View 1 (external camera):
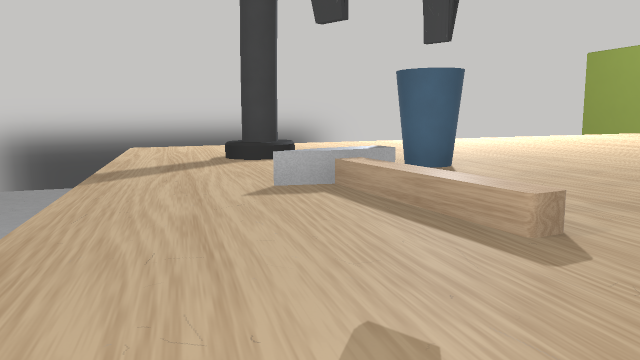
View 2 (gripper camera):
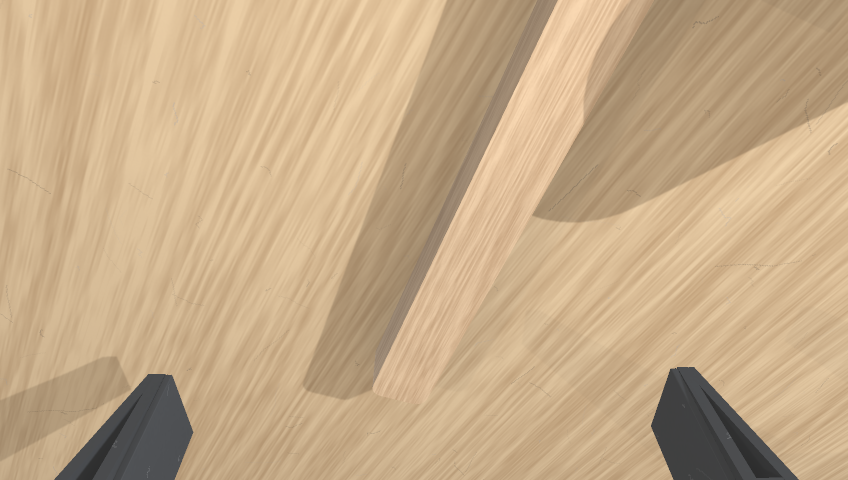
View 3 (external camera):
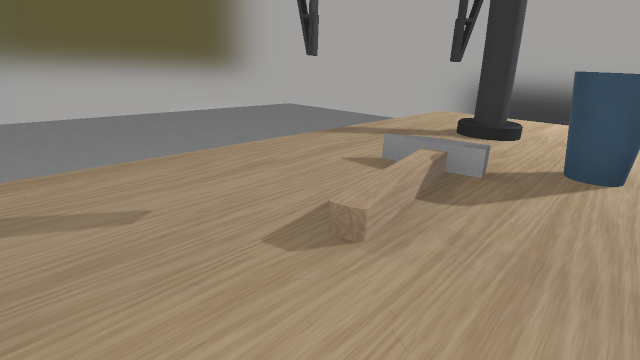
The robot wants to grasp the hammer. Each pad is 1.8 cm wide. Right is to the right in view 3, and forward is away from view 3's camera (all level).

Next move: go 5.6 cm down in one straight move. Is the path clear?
Yes
